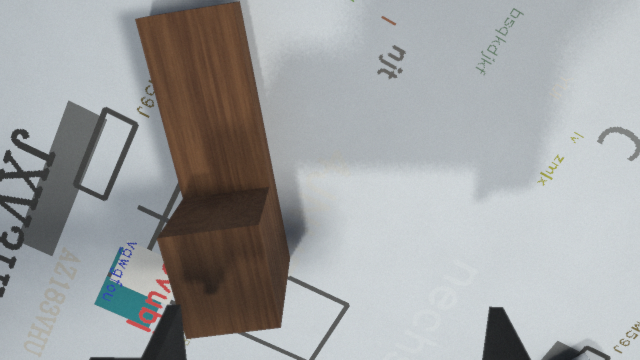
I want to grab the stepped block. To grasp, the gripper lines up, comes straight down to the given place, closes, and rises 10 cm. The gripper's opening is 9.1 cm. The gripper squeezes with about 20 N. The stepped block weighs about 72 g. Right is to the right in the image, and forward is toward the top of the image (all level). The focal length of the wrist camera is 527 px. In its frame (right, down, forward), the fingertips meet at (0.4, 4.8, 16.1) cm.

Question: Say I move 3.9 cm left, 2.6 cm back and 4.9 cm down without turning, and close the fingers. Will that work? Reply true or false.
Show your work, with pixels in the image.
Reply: Open fingertips: (126, 312) and (348, 313)
Their height above the table: 3.0 cm
Way in: clear.
The fingers overlap it by 2.1 cm from their tips.
Width at the pads: 3.5 cm
Once gripped, the pads press on it head-on.
Weight: about 72 g
Center of mass: (225, 198), 4.0 cm horizontally from the middle of where it's gripped
The pads can hold that.
Answer: true
